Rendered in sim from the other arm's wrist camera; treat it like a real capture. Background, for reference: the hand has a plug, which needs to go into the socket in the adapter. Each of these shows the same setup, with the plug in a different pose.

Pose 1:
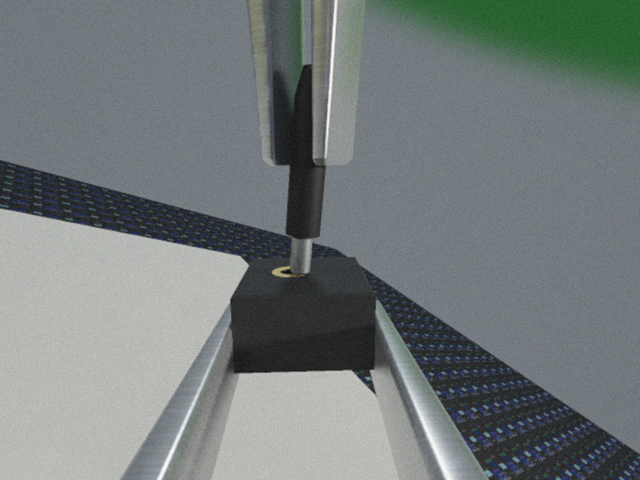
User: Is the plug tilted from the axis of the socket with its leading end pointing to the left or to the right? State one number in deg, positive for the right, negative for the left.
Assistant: -5.3
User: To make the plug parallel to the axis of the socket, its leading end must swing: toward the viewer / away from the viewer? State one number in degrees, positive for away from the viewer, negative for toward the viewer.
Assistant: -3.1
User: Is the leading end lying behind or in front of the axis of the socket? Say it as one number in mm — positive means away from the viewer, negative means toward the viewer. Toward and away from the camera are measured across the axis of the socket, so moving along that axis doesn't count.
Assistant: -2.7
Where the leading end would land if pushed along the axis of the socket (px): [299, 274]
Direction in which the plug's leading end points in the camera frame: [-0.09, 0.97, 0.23]
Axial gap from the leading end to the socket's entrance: 0.4 mm

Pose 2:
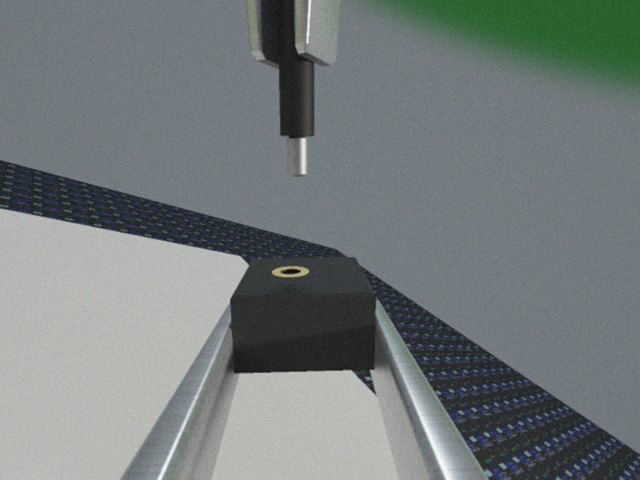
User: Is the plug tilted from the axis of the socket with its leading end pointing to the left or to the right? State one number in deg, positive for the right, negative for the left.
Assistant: -0.6
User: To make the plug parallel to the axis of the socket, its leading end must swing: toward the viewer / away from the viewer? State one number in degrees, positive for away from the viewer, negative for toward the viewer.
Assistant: -1.0
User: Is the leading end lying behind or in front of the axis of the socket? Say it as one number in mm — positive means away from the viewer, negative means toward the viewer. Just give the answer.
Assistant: 3.4
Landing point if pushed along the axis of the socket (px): [299, 268]
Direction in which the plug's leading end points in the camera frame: [0.00, 0.98, 0.21]
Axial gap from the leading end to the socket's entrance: 26.2 mm

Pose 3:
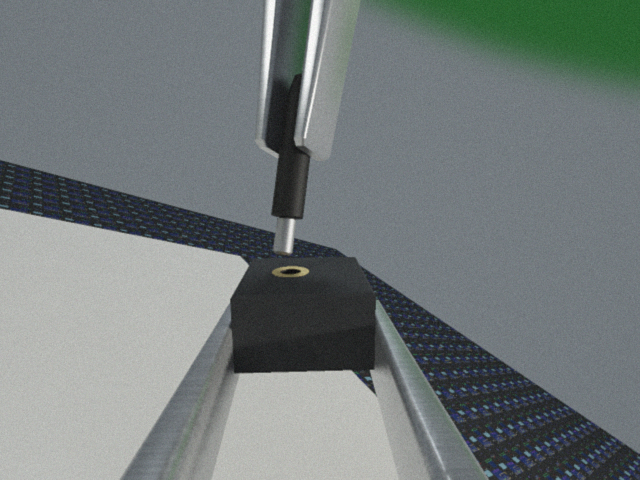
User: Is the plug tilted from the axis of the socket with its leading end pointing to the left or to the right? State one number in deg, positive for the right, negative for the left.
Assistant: -8.6
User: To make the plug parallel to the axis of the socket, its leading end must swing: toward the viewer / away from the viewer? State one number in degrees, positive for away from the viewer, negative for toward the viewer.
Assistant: 14.9
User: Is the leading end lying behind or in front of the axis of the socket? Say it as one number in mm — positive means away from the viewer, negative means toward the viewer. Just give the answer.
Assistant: 2.8
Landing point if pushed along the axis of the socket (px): [282, 269]
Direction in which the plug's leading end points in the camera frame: [-0.12, 0.99, -0.08]
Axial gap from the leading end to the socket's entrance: 4.3 mm

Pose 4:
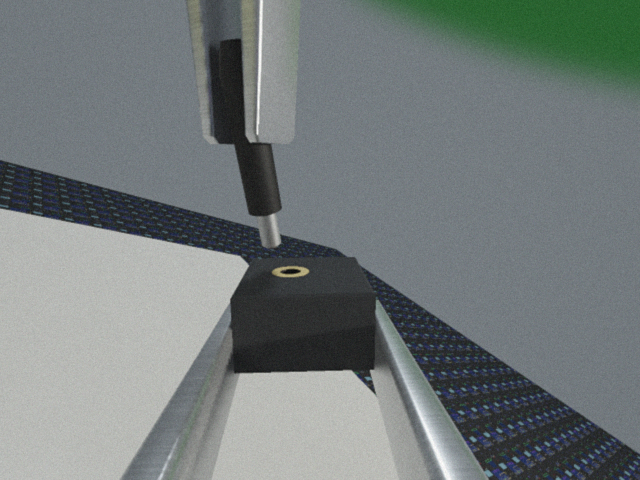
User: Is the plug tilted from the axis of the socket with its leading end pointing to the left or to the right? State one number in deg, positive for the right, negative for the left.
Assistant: 7.5
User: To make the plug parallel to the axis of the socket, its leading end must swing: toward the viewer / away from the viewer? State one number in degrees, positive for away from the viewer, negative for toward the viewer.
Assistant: -13.2
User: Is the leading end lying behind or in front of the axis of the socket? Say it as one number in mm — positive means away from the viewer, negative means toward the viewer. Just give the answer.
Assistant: 3.9
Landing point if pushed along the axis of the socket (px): [272, 268]
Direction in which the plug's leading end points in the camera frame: [0.12, 0.90, 0.42]
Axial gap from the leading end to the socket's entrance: 6.8 mm

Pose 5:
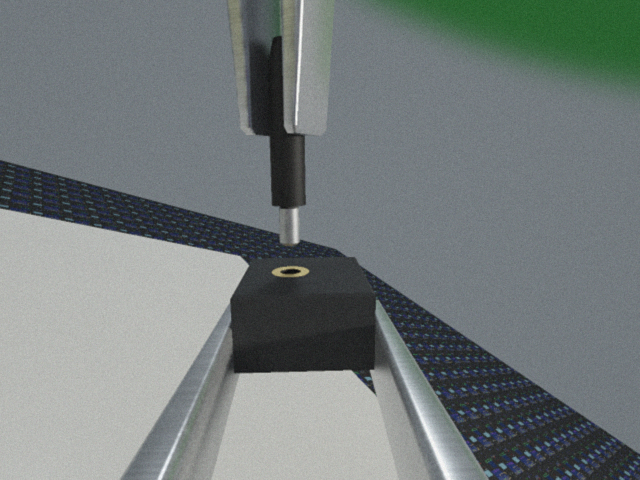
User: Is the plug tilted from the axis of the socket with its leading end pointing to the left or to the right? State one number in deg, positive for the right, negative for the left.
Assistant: 0.0
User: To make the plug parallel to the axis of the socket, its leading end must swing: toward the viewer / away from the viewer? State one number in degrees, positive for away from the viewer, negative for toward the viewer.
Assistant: 0.0
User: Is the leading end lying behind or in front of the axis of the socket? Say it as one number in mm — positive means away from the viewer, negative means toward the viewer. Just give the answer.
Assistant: 0.0
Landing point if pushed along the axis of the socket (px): [290, 271]
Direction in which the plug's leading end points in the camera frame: [0.01, 0.98, 0.19]
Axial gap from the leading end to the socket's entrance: 7.8 mm

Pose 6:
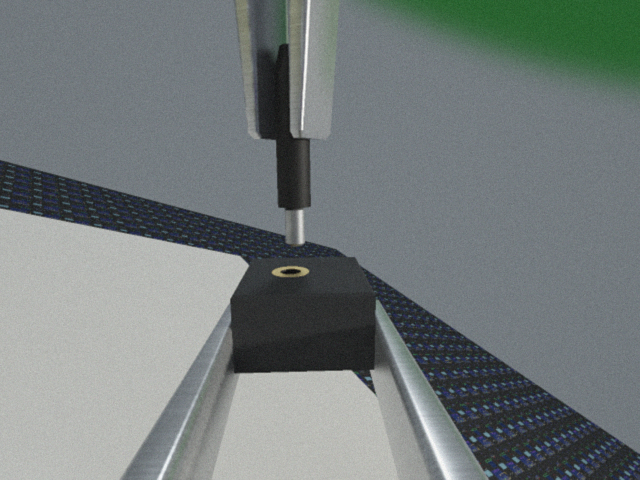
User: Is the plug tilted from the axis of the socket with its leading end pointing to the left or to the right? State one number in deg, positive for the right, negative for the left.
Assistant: 0.0
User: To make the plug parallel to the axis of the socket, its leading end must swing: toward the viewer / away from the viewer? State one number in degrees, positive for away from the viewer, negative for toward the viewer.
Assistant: 0.2
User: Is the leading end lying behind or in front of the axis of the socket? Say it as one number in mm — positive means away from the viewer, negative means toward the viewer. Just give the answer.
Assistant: 3.0
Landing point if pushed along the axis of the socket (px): [295, 268]
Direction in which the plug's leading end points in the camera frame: [0.01, 0.98, 0.19]
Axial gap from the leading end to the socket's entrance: 7.0 mm
